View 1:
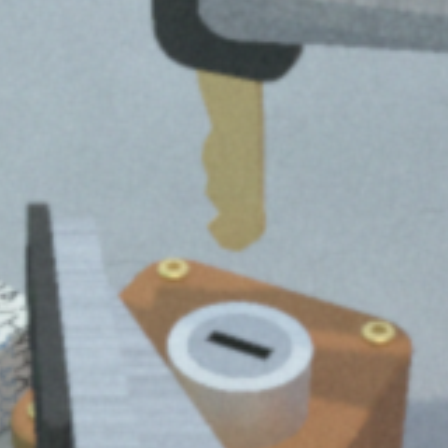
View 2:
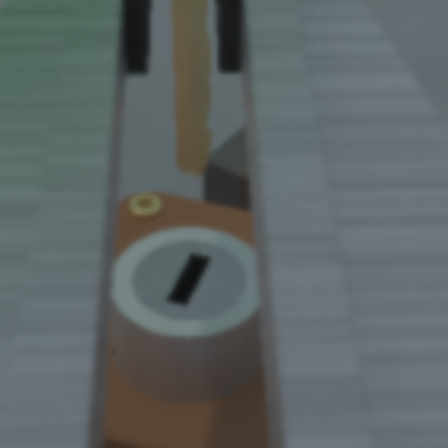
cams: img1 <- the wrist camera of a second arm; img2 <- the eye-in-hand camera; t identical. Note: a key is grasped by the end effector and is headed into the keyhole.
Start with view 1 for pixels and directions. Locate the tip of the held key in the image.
[233, 246]
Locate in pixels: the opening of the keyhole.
[239, 345]
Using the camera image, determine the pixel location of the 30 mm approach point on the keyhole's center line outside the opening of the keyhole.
[245, 163]
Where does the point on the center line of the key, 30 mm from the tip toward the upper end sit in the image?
[227, 51]
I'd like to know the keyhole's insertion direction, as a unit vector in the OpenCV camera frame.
[0.04, 0.82, 0.57]
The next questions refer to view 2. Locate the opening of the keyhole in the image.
[189, 279]
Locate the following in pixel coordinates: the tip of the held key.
[196, 169]
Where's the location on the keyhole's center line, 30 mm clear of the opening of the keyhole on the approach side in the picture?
[188, 79]
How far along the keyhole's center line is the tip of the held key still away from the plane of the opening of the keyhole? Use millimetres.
16.0 mm
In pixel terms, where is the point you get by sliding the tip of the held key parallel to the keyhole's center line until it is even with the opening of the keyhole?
[196, 271]
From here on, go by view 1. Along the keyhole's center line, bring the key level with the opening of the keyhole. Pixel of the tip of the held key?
[230, 340]
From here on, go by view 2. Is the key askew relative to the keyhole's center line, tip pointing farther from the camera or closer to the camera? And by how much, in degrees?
closer, 2.5 degrees
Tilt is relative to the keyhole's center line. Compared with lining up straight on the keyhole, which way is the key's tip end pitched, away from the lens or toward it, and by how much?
Toward the lens, 2.5°
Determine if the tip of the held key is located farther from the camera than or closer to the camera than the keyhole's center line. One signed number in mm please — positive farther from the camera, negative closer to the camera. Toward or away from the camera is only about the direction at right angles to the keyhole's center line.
1.4
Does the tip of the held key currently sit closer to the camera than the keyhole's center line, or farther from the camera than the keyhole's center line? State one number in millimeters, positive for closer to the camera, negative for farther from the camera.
-1.4
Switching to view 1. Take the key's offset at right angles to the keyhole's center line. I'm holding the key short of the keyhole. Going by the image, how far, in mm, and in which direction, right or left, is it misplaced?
1.3 mm, left
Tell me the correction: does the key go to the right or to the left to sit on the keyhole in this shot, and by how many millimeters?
To the right, 1.3 millimeters
